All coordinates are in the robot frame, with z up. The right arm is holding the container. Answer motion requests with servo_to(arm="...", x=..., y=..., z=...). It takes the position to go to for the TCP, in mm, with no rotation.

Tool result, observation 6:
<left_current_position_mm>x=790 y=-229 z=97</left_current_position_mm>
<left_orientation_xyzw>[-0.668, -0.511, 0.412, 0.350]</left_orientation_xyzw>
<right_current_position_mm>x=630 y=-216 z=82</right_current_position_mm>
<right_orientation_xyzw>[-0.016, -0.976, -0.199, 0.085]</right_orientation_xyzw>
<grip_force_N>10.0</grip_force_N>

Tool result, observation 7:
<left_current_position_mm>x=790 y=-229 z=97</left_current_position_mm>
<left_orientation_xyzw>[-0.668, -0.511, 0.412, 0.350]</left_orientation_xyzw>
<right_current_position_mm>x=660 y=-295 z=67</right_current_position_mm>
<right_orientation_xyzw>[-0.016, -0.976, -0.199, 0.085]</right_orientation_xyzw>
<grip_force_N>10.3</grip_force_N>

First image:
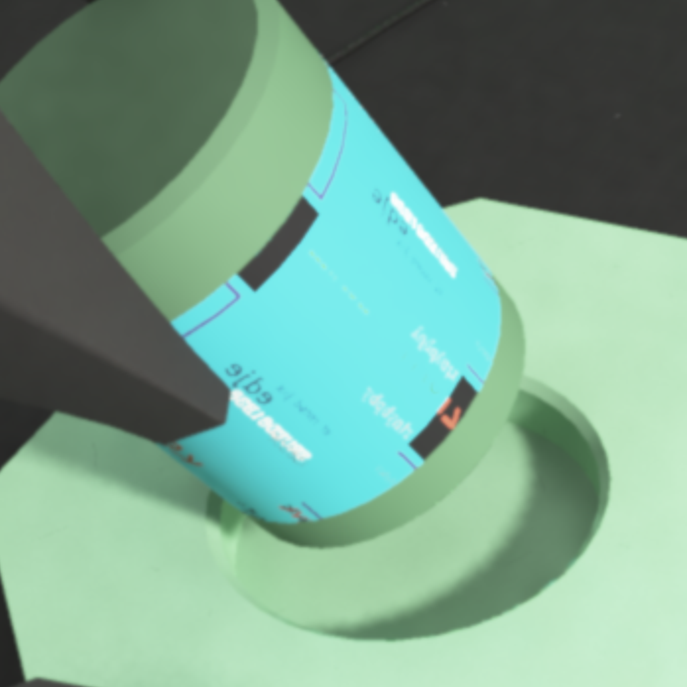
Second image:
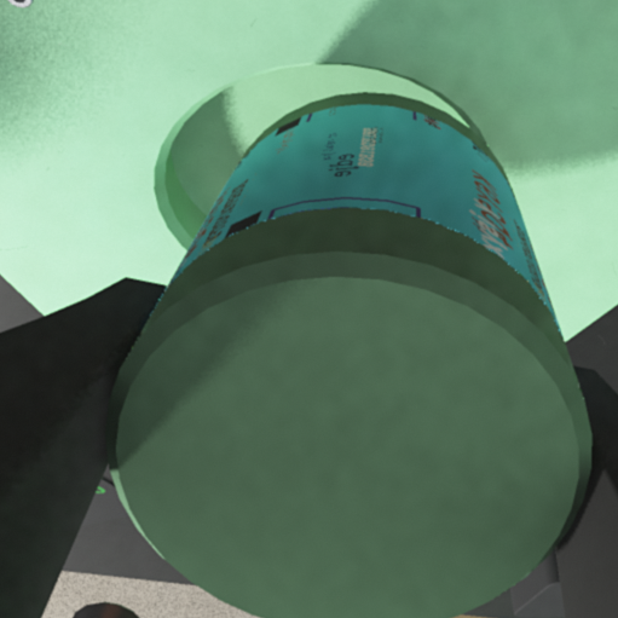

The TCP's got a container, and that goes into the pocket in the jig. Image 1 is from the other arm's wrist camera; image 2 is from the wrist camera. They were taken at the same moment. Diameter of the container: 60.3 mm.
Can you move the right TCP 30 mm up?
servo_to(arm="right", x=660, y=-295, z=97)
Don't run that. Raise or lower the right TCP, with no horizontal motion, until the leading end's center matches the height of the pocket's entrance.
servo_to(arm="right", x=660, y=-295, z=55)
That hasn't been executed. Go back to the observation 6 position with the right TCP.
servo_to(arm="right", x=630, y=-216, z=82)
